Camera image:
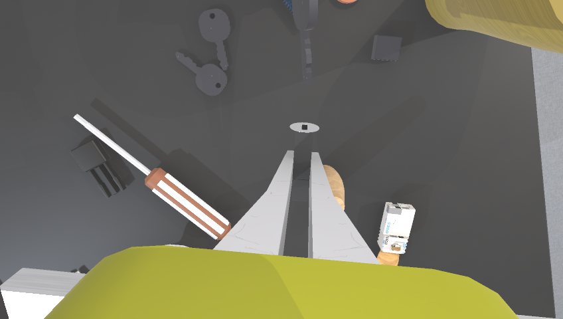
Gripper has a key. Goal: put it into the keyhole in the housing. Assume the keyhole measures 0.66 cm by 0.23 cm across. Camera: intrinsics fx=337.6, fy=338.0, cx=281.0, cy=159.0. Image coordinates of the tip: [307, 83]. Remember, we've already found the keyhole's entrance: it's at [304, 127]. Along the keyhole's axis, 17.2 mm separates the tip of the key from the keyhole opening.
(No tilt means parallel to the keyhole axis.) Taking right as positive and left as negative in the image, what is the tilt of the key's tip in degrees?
7°
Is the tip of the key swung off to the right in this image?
Yes.
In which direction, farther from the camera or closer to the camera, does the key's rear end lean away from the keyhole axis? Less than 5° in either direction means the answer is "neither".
neither
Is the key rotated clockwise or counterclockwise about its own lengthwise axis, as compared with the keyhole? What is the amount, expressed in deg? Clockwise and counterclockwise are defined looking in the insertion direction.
Hard to tell from this view: probably between 13° counterclockwise and 43° counterclockwise. I'd look again from closer, or from another side.
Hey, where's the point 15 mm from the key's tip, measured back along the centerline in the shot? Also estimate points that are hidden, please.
[306, 44]
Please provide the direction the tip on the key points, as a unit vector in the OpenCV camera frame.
[0.08, 0.91, 0.40]
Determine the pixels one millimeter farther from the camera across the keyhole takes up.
0.8
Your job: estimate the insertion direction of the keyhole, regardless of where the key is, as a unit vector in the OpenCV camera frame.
[-0.04, 0.91, 0.42]
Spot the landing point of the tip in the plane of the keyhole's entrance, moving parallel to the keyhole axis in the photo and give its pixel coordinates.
[304, 124]
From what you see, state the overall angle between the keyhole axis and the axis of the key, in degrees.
7
